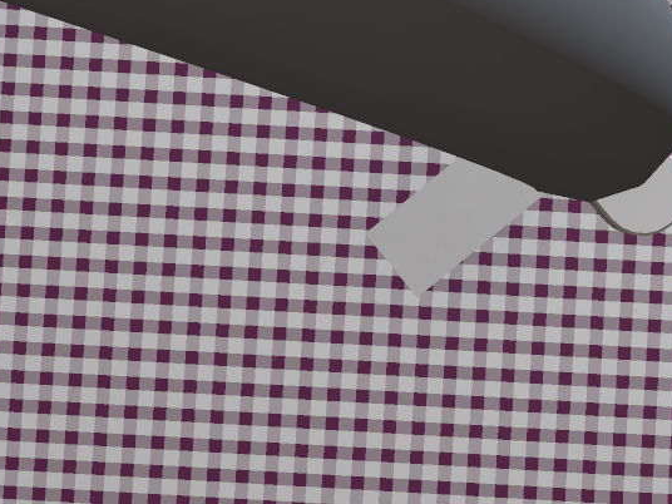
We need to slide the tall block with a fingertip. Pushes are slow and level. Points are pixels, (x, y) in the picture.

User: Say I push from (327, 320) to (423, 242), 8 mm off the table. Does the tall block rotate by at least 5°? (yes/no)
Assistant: no
